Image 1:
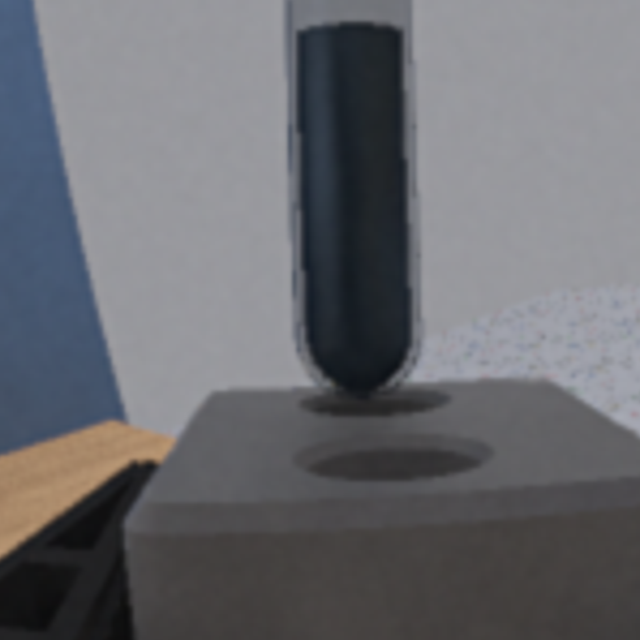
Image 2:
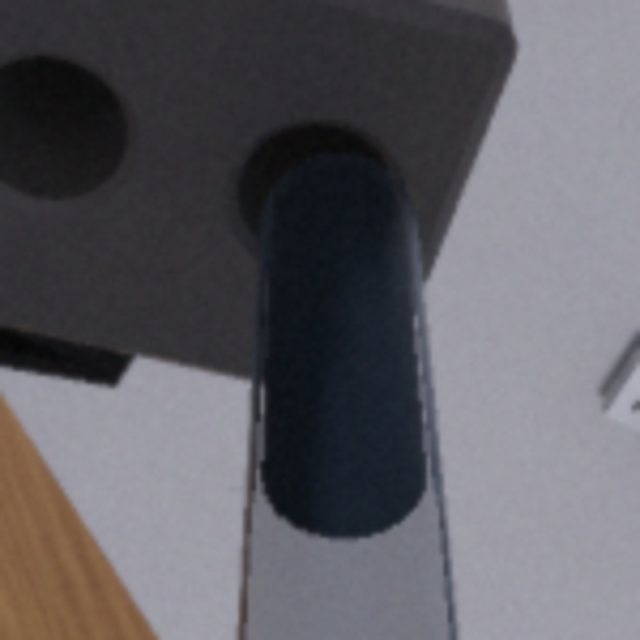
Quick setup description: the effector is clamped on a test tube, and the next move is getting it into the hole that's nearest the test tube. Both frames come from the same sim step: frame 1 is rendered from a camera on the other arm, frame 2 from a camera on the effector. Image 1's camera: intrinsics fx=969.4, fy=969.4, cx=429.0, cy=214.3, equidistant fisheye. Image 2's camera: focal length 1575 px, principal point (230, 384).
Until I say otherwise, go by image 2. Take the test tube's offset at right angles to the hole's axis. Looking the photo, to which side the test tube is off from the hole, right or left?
Right

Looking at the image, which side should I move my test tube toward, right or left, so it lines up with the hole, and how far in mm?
Left, 2 mm

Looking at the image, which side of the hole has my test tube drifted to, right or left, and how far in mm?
Right, 2 mm

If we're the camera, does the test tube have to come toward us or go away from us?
away from us

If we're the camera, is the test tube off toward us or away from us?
toward us

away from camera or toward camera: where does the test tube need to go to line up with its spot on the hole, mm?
away from camera, 1 mm
